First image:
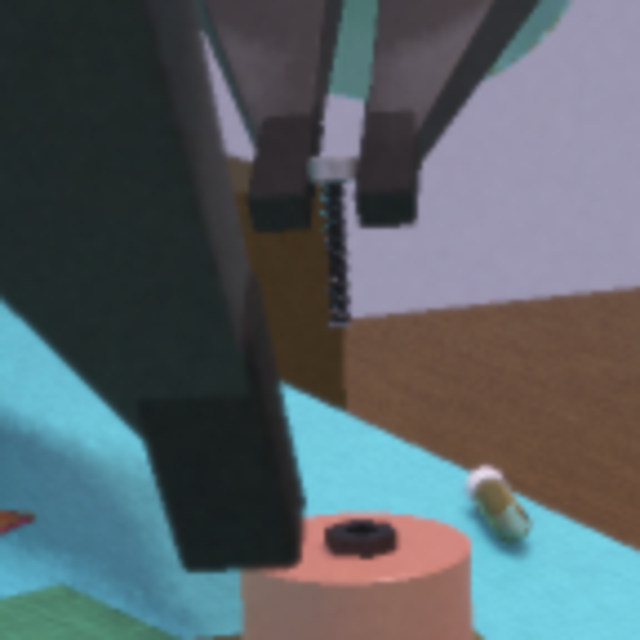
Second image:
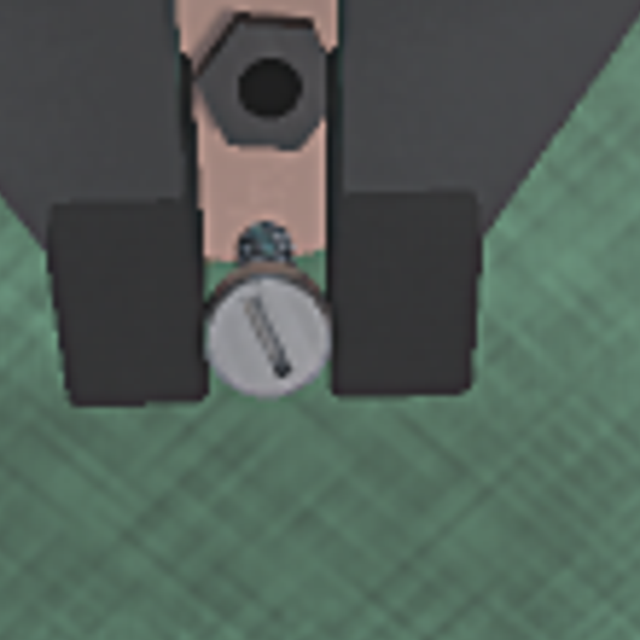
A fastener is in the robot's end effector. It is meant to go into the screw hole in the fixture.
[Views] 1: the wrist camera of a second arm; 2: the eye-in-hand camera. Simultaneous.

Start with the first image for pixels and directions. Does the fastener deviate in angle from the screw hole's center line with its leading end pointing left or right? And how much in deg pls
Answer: 1° right
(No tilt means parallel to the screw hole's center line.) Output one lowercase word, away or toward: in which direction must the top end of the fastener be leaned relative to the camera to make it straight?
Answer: toward
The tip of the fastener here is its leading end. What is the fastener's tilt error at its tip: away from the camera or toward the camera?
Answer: The tip is off by 11° toward the camera.
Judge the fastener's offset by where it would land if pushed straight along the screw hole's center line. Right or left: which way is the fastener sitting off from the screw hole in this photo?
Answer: left
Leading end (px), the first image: (340, 326)
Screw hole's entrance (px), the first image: (361, 529)
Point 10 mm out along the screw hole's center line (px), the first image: (360, 467)
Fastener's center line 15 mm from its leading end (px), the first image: (335, 226)
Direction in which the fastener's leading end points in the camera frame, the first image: [0.04, 0.99, 0.09]
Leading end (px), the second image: (265, 248)
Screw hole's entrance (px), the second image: (269, 88)
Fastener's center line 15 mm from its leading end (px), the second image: (266, 297)
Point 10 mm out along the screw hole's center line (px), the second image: (278, 132)
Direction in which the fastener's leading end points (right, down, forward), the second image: [-0.02, -0.24, 0.97]
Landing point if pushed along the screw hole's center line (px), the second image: (239, 93)
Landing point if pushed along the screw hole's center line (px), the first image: (346, 529)
